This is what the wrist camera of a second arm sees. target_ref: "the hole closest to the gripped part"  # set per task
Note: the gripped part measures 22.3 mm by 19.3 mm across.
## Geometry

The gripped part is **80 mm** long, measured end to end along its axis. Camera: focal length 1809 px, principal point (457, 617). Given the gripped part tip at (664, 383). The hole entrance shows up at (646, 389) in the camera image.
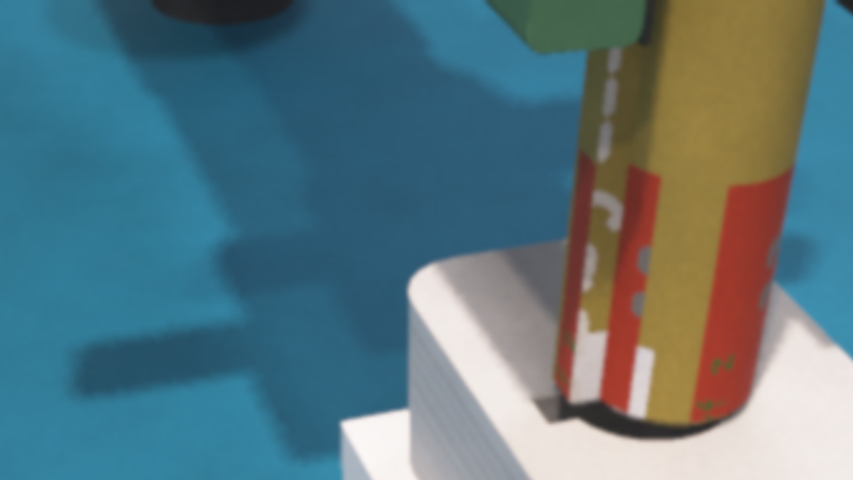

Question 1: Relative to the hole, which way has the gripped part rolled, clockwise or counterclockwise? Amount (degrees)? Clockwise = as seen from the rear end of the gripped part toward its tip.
Clockwise, 0.3 deg

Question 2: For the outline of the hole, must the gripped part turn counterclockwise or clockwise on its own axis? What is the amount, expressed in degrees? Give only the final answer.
Counterclockwise, 0.3 deg

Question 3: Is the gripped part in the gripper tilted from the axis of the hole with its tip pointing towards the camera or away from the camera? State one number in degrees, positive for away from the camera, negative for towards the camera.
-1.3

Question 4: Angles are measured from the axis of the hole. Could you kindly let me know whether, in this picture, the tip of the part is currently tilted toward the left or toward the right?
The tip is tilted toward the left.

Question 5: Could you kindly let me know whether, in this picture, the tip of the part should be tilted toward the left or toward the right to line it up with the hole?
The tip should be tilted toward the right.

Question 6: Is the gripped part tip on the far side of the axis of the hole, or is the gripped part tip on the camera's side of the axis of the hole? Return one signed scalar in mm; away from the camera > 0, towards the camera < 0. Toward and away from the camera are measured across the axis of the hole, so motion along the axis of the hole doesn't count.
+0.7

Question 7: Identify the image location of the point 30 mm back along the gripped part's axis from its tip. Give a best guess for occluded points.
(703, 128)

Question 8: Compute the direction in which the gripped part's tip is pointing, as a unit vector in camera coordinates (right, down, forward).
[-0.06, 0.77, 0.63]

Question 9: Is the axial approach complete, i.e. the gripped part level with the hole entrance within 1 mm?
Yes

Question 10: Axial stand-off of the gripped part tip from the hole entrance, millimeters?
0.5 mm

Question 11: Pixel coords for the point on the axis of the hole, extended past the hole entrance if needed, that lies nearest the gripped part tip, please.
(647, 385)
